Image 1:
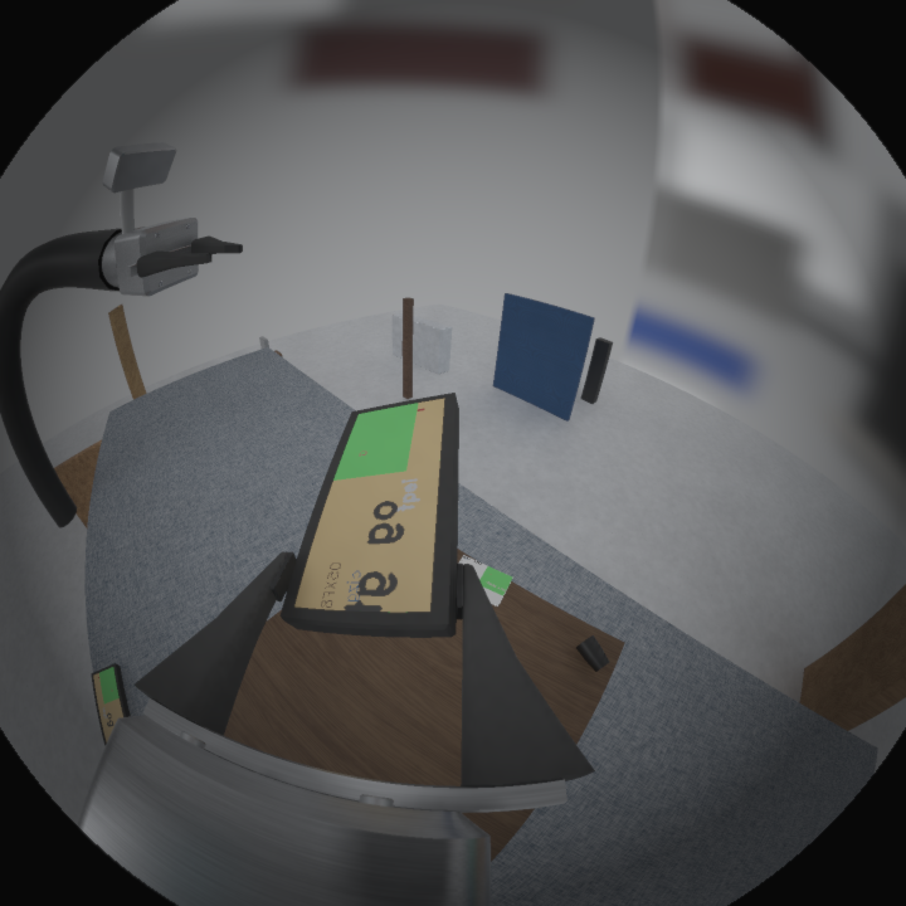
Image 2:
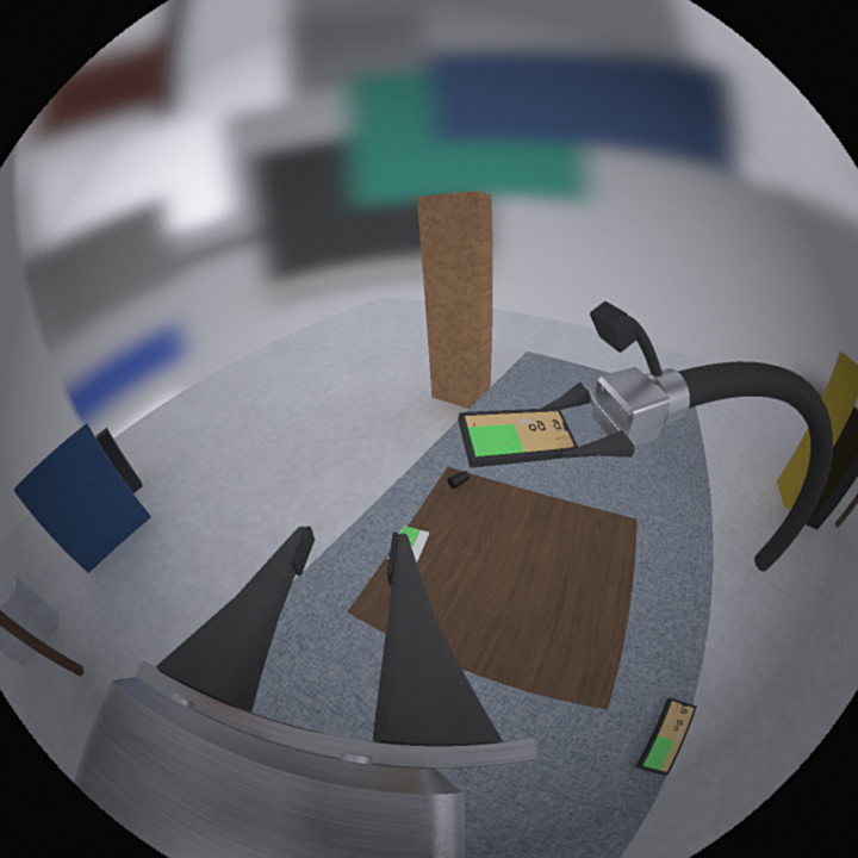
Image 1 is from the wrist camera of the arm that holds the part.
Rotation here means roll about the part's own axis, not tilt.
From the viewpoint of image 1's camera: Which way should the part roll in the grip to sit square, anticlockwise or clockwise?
Clockwise

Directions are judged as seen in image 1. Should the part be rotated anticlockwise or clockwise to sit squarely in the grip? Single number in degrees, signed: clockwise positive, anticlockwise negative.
+12
